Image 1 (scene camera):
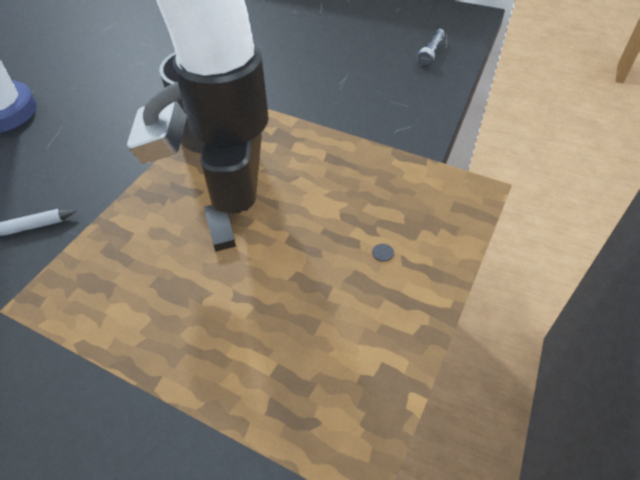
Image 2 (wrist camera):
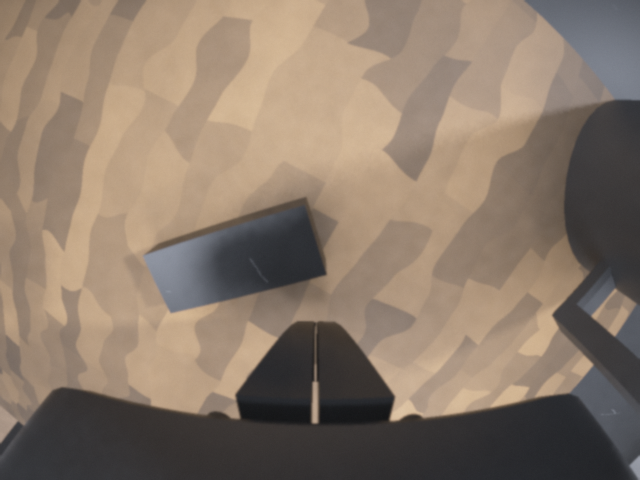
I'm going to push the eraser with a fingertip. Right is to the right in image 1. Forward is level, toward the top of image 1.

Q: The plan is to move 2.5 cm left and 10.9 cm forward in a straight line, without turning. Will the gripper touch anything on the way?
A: Yes
